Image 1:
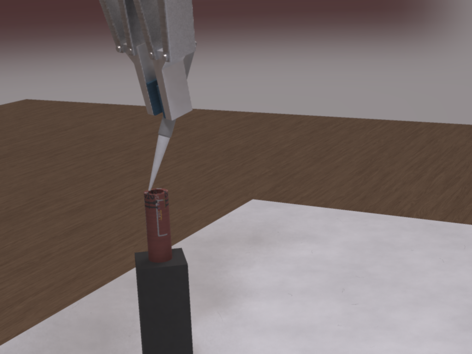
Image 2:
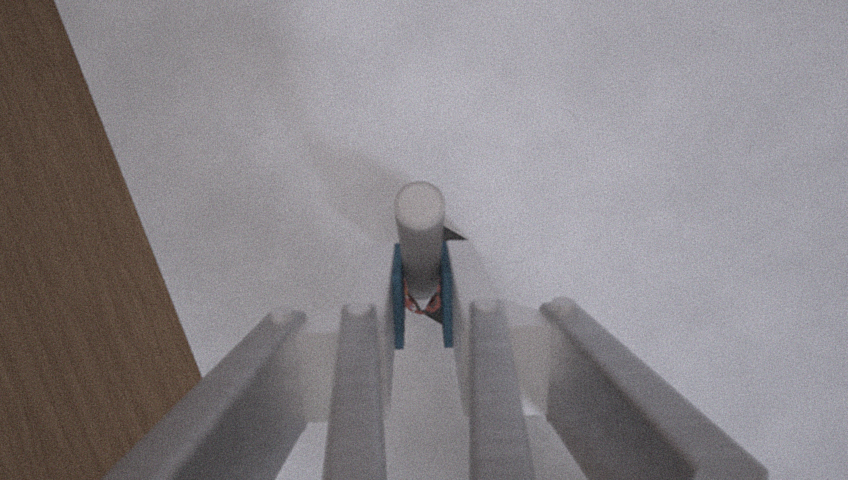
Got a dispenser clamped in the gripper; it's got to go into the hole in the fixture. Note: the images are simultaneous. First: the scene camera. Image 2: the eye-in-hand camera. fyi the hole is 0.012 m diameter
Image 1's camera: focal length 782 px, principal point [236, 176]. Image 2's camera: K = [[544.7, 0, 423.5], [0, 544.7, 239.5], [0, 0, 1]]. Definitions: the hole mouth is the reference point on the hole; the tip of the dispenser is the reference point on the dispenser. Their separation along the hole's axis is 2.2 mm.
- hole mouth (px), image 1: [155, 191]
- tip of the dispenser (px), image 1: [149, 190]
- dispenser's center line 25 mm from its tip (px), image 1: [158, 158]
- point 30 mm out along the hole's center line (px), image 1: [153, 152]
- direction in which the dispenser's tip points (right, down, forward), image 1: [-0.27, 0.96, 0.05]
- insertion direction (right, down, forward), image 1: [0.04, 0.97, 0.26]
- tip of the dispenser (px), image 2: [422, 308]
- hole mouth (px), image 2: [422, 292]
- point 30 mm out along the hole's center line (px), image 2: [416, 306]
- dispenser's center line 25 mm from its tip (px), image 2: [422, 295]
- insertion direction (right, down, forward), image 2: [0.06, -0.07, 1.00]
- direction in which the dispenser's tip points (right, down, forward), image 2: [0.00, 0.30, 0.96]
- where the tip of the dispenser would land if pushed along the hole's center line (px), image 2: [423, 306]
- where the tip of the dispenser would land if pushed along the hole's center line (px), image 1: [149, 193]
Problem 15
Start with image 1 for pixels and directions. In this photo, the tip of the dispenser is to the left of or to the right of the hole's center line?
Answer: left
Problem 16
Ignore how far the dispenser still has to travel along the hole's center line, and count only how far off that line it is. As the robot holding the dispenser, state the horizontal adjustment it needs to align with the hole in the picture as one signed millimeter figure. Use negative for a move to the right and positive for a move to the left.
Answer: -4.7 mm
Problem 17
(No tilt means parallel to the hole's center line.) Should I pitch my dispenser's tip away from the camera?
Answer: Yes.
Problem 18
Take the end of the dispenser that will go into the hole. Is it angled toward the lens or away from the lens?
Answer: Toward the lens
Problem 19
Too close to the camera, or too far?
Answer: Too close.
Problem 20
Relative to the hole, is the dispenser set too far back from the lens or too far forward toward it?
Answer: Too far forward toward the lens, 3.7 mm.
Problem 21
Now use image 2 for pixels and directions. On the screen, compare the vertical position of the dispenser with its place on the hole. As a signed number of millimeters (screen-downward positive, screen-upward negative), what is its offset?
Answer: +6.0 mm
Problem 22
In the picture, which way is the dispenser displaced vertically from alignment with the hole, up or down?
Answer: Down
